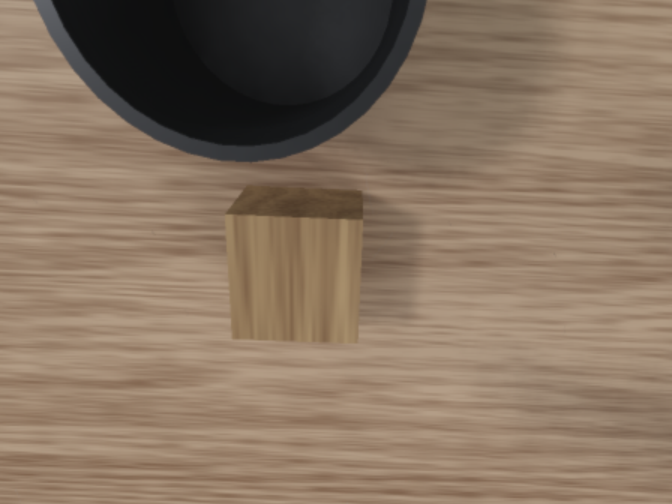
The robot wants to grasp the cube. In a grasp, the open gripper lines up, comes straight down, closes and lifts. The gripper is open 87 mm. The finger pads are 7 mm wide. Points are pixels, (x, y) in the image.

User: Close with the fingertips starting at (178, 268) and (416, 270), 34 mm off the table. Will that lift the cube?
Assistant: Yes.
